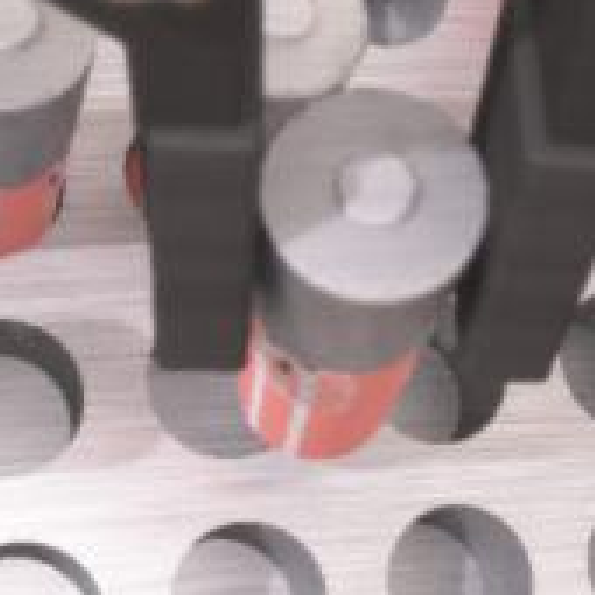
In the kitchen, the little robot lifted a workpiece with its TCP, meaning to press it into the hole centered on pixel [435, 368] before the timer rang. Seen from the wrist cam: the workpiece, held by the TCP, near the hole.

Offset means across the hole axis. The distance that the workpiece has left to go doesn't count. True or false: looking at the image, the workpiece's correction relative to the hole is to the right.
True
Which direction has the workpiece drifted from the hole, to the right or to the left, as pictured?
It has drifted to the left.
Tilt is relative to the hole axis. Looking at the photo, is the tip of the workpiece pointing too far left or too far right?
It's pointing too far right.
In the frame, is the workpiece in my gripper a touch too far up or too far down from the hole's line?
down
